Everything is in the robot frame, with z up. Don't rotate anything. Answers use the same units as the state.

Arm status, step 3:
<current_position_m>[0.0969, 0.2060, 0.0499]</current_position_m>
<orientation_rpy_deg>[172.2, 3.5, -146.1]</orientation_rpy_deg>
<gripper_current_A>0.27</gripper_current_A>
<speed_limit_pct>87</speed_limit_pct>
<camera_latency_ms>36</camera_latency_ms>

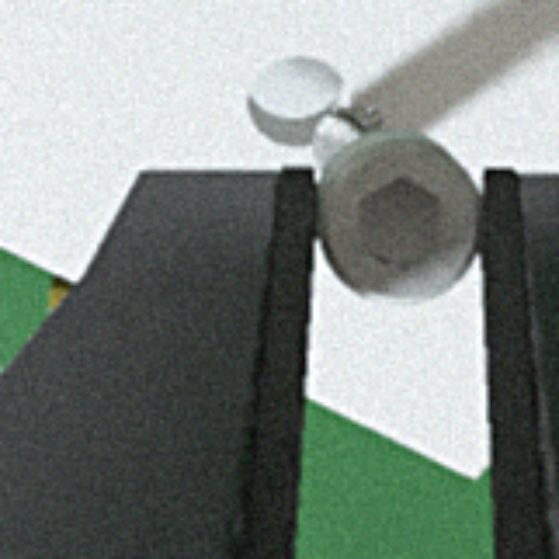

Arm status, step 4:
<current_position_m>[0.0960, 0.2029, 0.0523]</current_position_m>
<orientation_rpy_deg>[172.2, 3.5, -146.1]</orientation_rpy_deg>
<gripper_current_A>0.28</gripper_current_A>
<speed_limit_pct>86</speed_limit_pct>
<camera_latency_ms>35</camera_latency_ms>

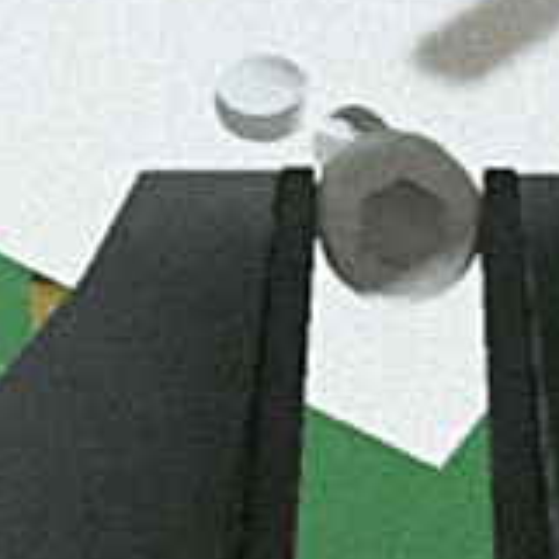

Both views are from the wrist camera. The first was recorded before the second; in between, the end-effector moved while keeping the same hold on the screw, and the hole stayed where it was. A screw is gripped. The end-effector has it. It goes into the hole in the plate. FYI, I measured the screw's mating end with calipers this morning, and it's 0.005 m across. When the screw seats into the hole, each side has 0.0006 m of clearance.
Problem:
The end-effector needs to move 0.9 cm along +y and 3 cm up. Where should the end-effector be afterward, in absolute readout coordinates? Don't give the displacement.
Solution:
[0.0960, 0.2119, 0.0823]
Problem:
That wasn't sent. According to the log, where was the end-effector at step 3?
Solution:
[0.0969, 0.2060, 0.0499]
